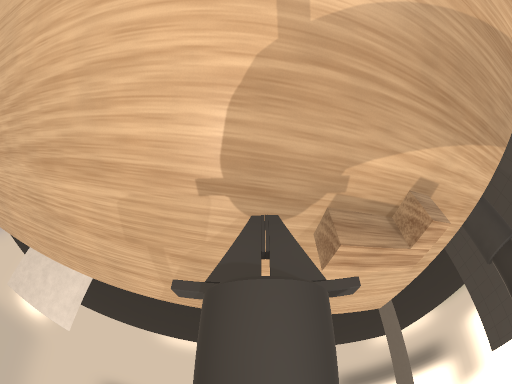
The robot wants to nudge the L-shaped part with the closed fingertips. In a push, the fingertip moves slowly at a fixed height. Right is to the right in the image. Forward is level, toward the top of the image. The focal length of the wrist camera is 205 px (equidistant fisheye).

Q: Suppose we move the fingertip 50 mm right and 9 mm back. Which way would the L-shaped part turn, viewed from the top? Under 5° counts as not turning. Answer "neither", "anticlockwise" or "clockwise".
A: neither

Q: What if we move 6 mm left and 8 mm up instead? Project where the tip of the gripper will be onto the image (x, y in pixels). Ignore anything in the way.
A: (255, 229)
